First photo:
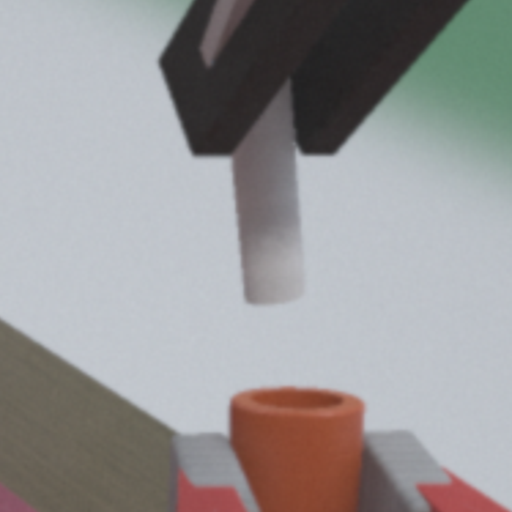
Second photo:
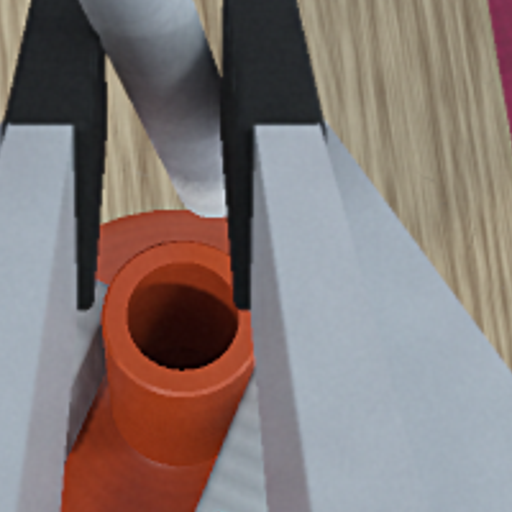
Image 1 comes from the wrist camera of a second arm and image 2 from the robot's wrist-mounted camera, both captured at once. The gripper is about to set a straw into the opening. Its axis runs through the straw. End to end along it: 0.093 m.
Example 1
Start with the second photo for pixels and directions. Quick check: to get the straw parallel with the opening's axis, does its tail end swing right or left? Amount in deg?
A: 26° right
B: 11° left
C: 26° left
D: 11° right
D
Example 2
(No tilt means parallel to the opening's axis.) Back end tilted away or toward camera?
toward
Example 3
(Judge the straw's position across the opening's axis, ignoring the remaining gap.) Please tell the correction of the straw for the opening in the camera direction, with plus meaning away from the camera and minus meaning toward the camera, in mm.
-10.7 mm
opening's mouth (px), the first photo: (296, 399)
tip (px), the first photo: (275, 296)
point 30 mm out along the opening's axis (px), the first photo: (310, 164)
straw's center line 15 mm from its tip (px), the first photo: (265, 187)
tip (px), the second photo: (215, 179)
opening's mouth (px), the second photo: (183, 315)
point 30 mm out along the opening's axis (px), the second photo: (186, 205)
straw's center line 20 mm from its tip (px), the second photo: (181, 100)
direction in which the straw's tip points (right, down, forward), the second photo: [0.19, 0.44, 0.88]
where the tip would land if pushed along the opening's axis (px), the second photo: (212, 224)
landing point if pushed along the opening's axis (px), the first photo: (271, 383)
